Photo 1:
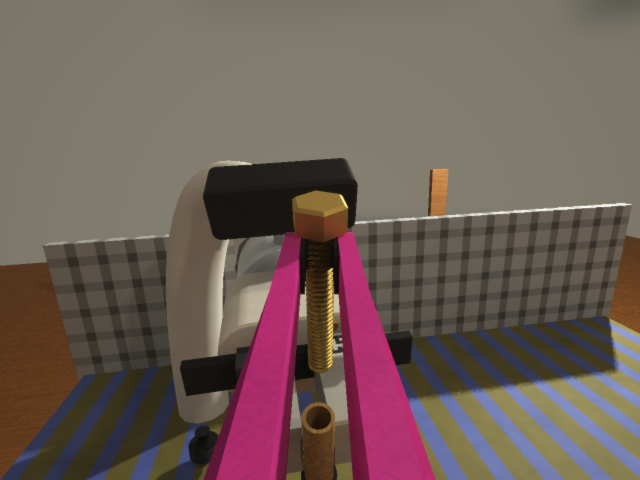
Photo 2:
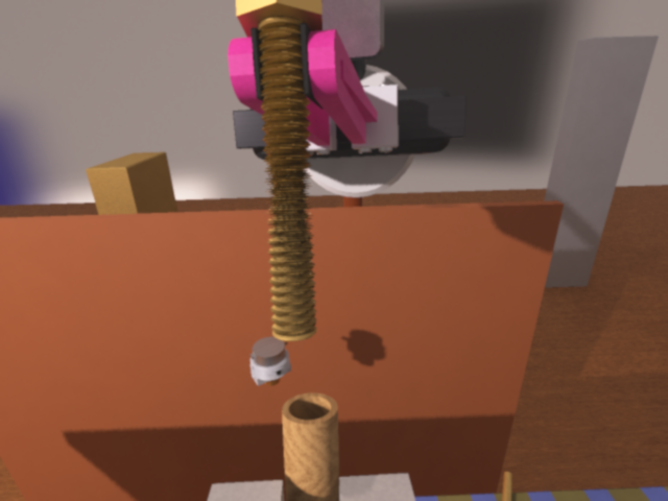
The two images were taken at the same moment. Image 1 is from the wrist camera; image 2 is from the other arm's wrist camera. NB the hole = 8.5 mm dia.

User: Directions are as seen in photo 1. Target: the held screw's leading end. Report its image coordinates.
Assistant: (320, 363)
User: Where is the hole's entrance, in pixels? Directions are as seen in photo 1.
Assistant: (318, 417)
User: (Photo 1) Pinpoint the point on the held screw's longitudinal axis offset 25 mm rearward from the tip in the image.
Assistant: (320, 304)
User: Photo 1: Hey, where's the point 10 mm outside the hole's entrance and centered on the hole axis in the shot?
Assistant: (318, 398)
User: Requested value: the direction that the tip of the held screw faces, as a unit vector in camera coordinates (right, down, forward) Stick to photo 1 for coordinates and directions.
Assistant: [0.01, 0.85, 0.52]
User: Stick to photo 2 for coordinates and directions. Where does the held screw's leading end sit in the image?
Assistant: (294, 333)
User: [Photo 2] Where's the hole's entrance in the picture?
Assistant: (310, 407)
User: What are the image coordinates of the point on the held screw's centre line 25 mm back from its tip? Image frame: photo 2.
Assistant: (288, 188)
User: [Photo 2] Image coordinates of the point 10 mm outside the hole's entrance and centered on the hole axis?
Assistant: (308, 360)
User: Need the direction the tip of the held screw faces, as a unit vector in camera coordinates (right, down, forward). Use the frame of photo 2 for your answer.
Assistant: [0.02, 0.99, 0.14]
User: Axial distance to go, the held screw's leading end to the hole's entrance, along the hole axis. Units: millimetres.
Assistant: 18.1 mm
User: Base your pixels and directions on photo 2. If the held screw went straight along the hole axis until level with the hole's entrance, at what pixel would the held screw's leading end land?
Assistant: (298, 428)
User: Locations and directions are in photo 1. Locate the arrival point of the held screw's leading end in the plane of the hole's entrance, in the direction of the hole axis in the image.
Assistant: (320, 398)
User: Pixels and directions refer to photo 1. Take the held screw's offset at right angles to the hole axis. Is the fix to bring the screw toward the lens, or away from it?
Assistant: Toward the lens, 7.0 mm.
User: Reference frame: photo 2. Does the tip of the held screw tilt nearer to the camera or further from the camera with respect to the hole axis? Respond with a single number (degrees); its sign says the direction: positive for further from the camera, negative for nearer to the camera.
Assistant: 0
